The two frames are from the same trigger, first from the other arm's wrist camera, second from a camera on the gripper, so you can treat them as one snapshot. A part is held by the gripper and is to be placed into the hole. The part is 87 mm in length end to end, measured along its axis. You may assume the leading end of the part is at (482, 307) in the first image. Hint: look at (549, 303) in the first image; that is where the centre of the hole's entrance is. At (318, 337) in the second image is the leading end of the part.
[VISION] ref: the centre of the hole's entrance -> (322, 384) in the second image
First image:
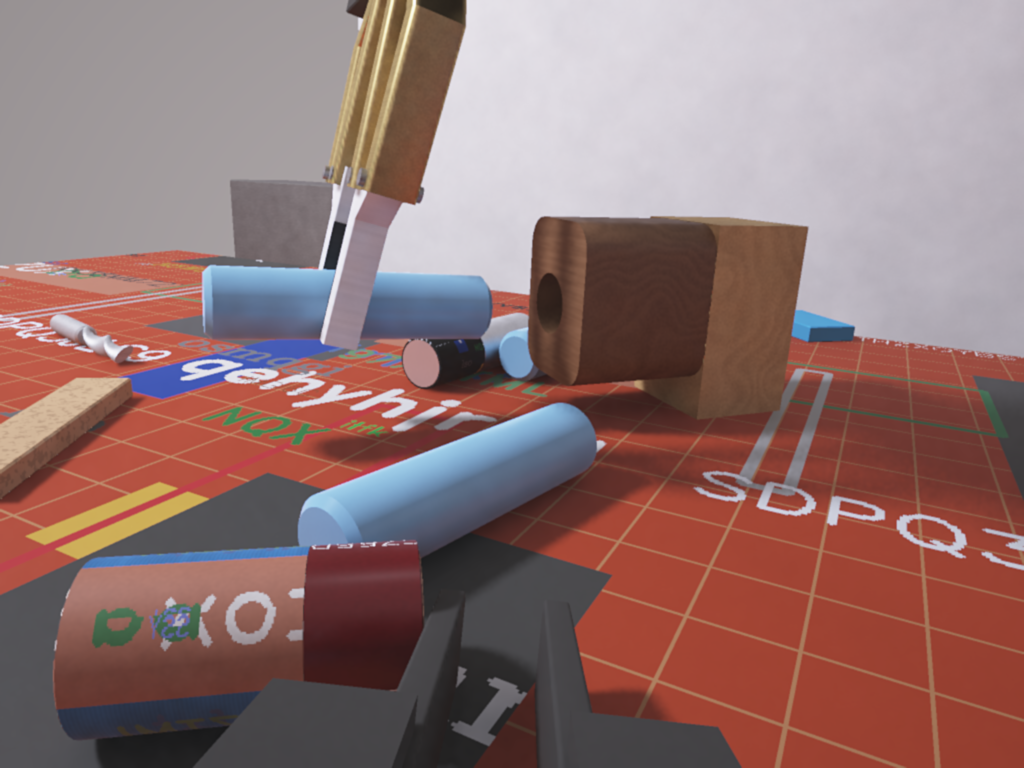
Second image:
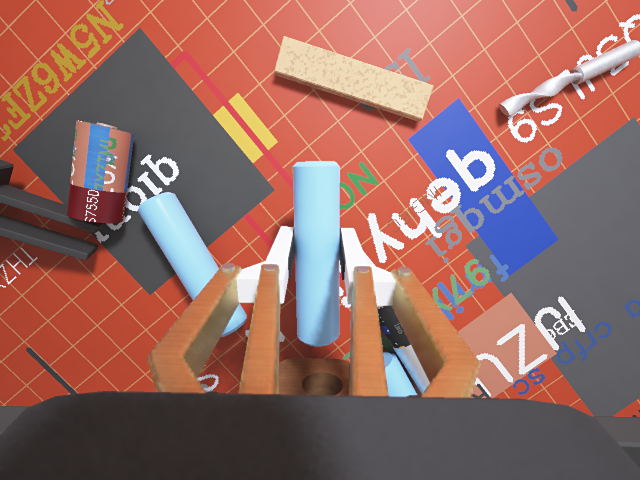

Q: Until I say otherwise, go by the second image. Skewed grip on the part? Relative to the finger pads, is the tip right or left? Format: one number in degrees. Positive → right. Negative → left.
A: 2
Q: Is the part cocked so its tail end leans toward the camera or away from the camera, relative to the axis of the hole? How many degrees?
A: Toward, 3°
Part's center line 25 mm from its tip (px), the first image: (411, 306)
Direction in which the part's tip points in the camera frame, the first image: [0.91, -0.03, 0.42]
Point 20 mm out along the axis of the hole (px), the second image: (323, 348)
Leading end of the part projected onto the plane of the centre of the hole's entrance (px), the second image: (317, 384)
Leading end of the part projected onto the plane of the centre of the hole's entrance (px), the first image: (552, 304)
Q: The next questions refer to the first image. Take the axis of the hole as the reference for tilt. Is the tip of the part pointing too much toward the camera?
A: No
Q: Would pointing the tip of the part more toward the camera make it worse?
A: No
